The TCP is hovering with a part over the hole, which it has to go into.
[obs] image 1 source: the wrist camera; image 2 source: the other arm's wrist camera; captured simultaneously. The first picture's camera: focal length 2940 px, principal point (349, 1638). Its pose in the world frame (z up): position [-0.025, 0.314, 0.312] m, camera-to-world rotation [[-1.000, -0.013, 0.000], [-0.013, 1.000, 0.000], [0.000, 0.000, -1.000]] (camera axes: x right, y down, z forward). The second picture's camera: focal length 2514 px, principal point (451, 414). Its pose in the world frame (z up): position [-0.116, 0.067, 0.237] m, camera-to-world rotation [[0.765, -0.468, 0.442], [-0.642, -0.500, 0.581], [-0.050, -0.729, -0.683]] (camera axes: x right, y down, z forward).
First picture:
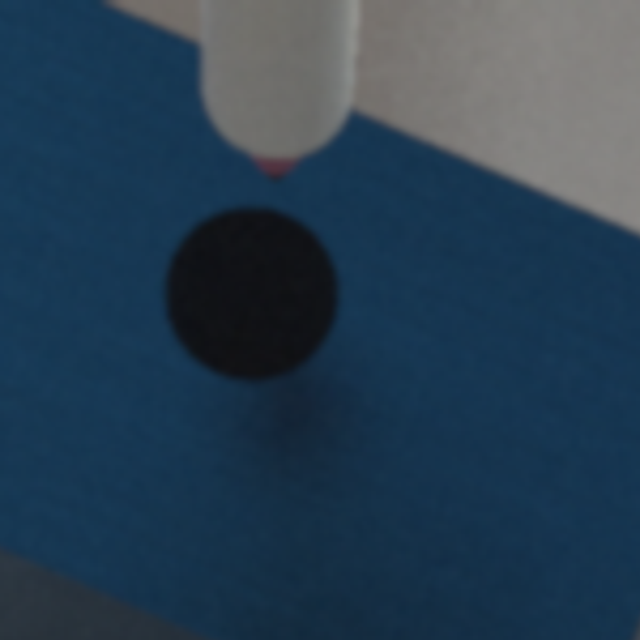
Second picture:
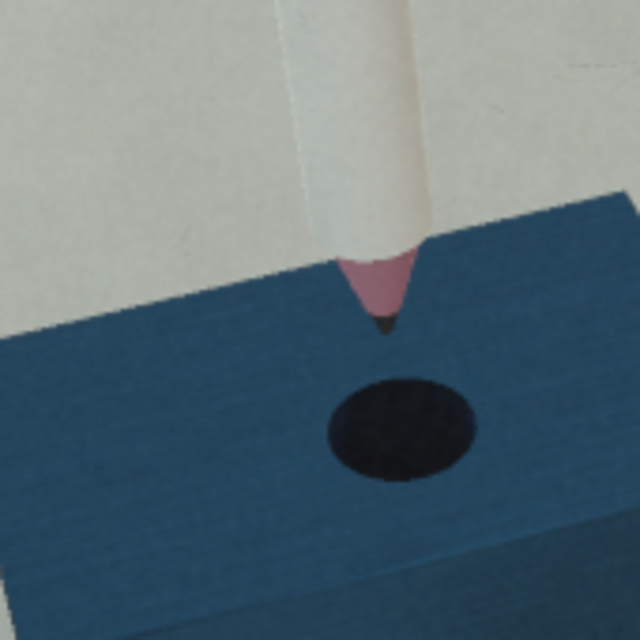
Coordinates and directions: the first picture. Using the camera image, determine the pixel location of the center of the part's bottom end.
(275, 174)
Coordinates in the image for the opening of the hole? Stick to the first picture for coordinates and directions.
(251, 293)
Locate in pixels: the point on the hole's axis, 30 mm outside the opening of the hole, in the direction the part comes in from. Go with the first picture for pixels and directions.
(237, 98)
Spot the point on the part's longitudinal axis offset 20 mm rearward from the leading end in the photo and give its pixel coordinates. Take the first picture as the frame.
(278, 29)
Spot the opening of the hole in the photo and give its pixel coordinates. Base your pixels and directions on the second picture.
(402, 428)
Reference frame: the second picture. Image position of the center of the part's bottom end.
(386, 331)
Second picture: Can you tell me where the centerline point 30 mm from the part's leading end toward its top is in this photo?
(351, 58)
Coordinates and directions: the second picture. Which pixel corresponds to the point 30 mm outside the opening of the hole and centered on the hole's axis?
(379, 175)
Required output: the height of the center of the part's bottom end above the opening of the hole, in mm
15 mm
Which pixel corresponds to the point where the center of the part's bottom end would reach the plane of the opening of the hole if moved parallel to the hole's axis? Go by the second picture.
(397, 452)
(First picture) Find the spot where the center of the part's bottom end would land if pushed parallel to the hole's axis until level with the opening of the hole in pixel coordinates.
(280, 267)
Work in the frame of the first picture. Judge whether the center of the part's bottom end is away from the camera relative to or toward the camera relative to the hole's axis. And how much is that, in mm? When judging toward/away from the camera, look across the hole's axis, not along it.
away, 2 mm
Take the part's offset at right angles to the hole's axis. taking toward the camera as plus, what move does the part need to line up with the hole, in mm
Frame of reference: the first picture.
+2 mm
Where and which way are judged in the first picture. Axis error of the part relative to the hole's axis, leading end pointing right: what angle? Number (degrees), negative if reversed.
-2.1
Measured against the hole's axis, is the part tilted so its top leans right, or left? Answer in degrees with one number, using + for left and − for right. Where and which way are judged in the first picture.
-2.1
